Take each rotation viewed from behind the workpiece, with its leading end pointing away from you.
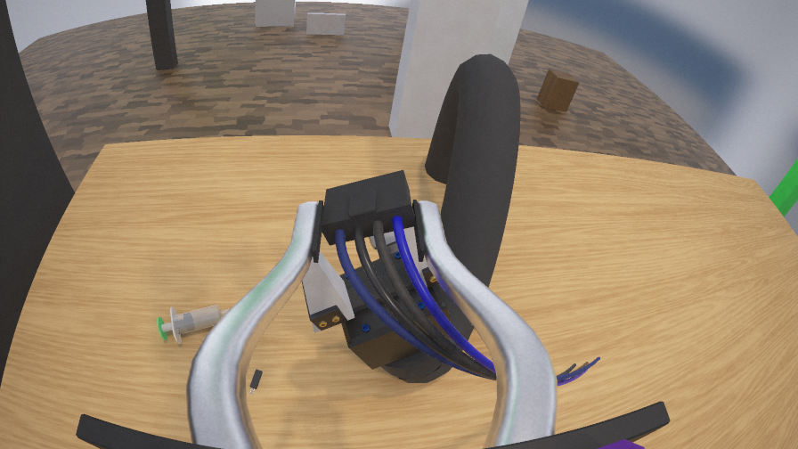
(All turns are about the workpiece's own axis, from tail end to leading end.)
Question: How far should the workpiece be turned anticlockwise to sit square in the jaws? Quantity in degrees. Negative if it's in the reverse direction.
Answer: -17
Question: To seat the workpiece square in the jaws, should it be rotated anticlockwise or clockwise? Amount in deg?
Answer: Clockwise, 17°
